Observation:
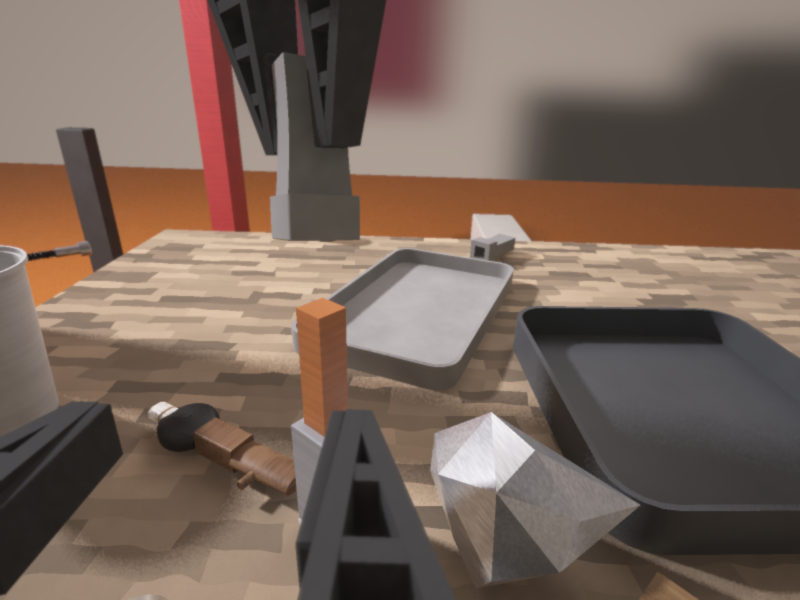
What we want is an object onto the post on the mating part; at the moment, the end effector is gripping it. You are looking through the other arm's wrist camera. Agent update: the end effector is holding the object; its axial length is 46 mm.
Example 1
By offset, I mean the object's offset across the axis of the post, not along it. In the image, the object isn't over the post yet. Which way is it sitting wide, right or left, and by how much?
Left, 0.6 mm
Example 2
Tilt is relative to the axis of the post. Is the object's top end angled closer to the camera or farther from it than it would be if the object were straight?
It's angled farther from the camera.
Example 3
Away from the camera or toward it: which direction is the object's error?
Away from the camera.
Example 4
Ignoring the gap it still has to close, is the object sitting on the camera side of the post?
No
